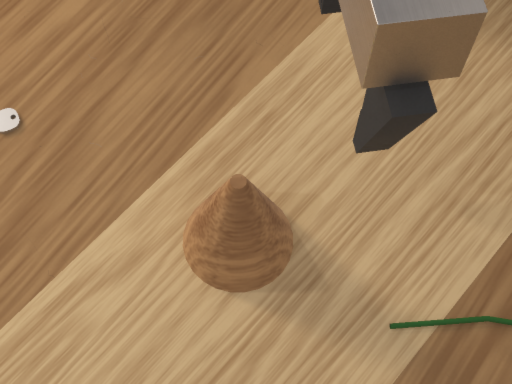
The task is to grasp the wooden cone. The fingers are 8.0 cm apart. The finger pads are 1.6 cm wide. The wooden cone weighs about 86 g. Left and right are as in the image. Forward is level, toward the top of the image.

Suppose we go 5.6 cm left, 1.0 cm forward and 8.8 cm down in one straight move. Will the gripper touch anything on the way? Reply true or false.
true
